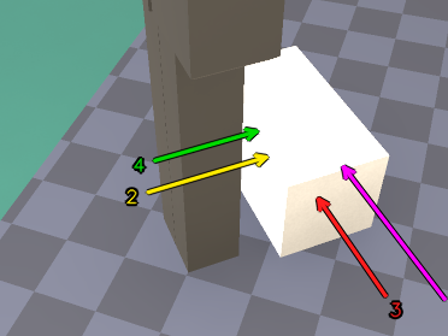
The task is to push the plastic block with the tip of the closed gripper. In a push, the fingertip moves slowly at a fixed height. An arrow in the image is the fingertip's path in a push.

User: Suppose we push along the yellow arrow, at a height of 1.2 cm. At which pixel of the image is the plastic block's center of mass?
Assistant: [288, 145]

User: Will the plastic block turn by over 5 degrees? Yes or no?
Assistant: No
